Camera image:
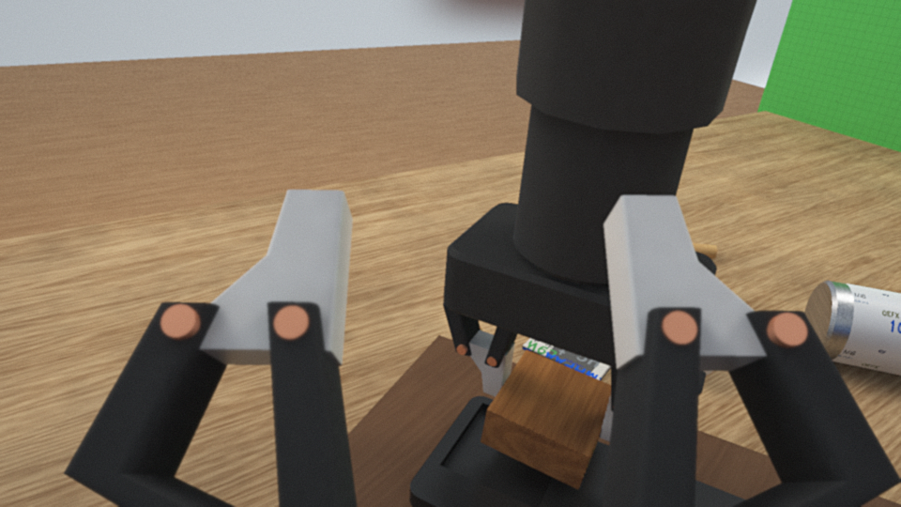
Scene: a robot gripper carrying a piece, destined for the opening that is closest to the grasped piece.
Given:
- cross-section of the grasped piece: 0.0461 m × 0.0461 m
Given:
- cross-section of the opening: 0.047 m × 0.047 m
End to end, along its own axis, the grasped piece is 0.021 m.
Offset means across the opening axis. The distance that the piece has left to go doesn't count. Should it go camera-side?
Yes.
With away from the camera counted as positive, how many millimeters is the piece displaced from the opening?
7.8 mm
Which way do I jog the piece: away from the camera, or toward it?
toward
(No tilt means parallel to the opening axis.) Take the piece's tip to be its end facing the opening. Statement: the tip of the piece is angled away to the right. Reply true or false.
false
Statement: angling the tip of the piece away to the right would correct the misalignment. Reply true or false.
true
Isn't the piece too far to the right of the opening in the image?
Yes
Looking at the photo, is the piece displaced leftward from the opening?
No
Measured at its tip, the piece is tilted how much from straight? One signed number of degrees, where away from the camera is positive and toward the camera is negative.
+3°
